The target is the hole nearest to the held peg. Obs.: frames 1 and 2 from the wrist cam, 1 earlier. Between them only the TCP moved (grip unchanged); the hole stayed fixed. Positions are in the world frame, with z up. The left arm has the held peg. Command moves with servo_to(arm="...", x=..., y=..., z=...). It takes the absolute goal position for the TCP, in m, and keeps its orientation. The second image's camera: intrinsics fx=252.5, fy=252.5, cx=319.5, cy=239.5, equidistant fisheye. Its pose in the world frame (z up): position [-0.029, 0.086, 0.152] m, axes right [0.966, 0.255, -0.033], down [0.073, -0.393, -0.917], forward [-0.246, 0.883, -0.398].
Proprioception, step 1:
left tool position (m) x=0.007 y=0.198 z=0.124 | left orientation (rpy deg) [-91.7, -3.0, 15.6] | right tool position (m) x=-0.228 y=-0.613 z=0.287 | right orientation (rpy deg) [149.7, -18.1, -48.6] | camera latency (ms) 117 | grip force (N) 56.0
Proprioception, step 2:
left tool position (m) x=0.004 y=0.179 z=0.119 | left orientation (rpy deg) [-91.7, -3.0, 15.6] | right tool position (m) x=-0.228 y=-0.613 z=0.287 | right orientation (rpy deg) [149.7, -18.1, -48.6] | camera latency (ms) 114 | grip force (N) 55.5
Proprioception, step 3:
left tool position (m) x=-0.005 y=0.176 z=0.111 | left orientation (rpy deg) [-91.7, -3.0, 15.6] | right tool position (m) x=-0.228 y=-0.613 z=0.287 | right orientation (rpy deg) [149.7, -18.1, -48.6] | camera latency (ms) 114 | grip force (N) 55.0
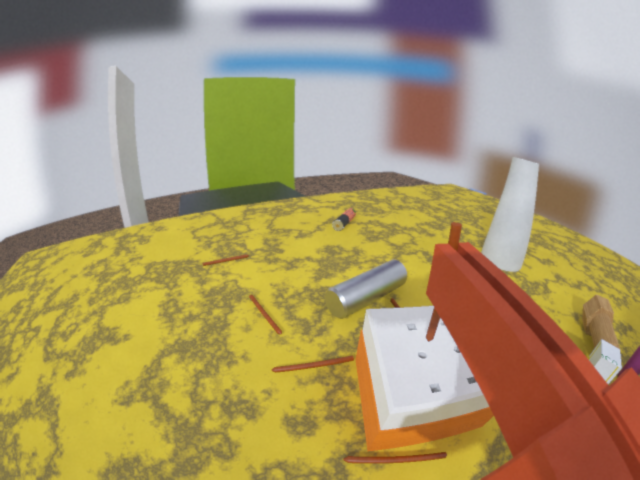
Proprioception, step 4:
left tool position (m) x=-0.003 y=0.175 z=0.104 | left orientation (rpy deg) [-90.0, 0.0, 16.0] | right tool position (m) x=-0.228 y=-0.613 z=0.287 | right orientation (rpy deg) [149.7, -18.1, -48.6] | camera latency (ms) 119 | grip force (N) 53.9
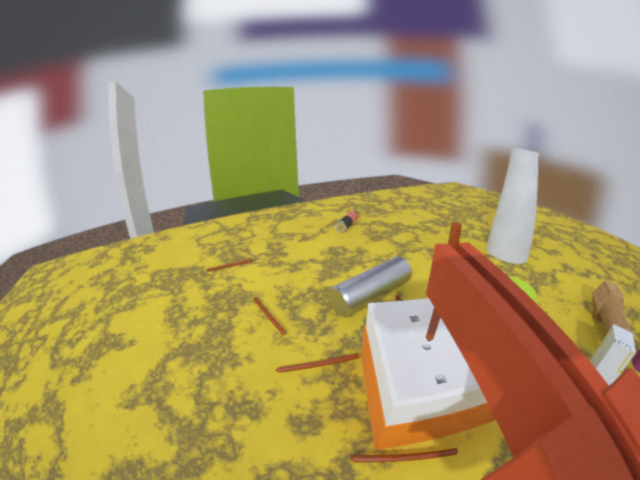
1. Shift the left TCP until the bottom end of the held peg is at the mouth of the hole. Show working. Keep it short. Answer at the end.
Now at x=-0.003 y=0.175 z=0.104
Move by x=0.000 y=0.000 z=-0.003
x: -0.003 + 0.000 = -0.003
y: 0.175 + 0.000 = 0.175
z: 0.104 - 0.003 = 0.101
=> servo_to(arm="left", x=-0.003, y=0.175, z=0.101)
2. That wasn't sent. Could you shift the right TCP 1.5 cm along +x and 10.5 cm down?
servo_to(arm="right", x=-0.213, y=-0.613, z=0.182)
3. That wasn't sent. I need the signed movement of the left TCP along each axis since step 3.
x=0.002 y=-0.001 z=-0.007
